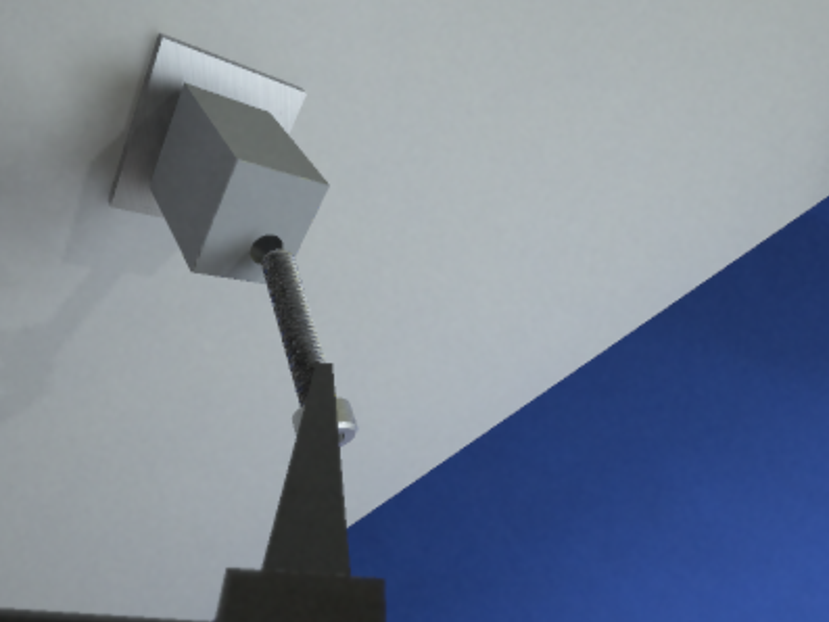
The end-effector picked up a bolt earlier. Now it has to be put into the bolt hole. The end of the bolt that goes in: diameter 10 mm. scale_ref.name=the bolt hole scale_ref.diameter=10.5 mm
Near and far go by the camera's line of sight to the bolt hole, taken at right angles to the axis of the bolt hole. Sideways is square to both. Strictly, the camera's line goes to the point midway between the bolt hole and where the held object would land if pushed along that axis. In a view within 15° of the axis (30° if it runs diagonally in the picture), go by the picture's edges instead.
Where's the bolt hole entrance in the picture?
(266, 249)

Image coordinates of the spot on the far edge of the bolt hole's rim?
(274, 261)

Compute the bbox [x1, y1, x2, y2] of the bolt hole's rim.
[249, 234, 283, 264]

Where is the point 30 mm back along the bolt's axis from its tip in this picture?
(302, 345)

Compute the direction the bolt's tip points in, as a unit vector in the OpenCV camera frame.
[-0.28, -0.85, 0.45]

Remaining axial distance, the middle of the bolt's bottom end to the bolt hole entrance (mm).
6.2 mm

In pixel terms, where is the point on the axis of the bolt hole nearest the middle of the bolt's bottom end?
(274, 261)

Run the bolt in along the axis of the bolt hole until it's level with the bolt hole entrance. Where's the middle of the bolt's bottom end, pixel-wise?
(269, 248)

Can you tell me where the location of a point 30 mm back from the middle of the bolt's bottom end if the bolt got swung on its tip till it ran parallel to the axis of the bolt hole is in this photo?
(319, 324)

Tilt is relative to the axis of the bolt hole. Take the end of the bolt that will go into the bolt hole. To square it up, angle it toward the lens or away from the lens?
Away from the lens

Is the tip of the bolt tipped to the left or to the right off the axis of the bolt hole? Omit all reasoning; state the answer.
right
